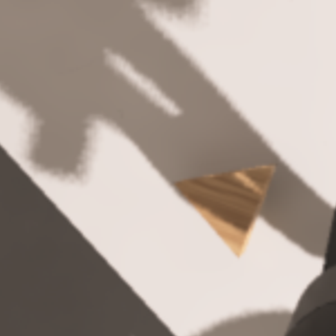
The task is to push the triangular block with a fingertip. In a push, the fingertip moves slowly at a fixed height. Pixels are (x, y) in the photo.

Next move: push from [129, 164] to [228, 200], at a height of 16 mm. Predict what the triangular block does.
It slides along with almost no turn.

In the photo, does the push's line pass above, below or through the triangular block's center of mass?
Through it

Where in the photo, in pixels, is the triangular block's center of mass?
[231, 200]

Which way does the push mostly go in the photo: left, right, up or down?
right
